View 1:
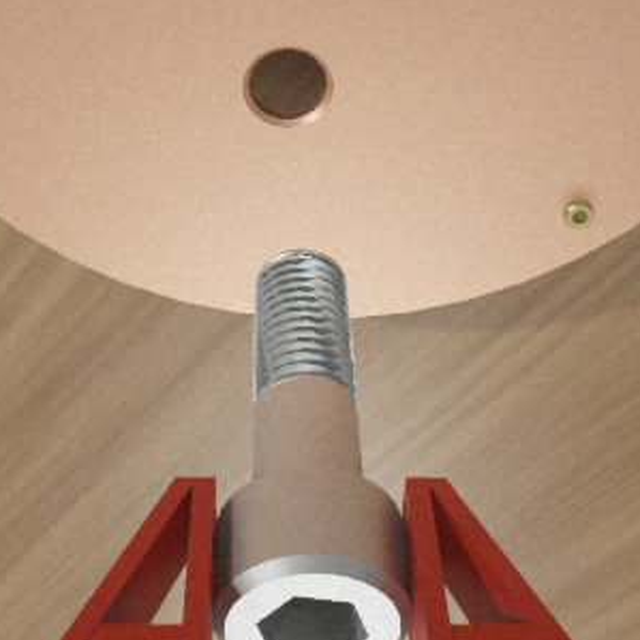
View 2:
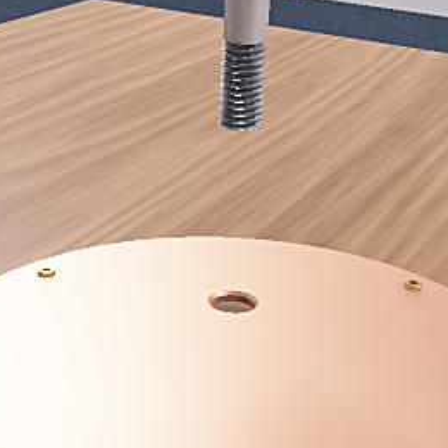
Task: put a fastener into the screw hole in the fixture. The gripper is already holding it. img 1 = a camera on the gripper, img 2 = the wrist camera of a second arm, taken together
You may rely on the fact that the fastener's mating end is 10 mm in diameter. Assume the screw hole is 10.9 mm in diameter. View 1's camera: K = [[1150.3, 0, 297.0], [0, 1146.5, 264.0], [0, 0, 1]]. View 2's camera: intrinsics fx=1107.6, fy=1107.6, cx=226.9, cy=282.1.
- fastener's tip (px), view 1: (301, 283)
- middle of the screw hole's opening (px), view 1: (288, 87)
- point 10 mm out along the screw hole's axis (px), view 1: (288, 123)
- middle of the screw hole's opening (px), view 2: (233, 301)
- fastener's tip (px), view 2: (239, 126)
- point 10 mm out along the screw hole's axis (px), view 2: (235, 264)
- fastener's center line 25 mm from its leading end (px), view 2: (246, 15)
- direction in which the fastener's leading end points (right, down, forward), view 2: [-0.05, 0.91, 0.42]
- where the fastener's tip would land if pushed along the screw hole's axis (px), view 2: (229, 301)
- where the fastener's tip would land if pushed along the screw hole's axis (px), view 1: (294, 89)
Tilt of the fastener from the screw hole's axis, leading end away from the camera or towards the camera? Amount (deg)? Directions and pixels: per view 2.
0 degrees
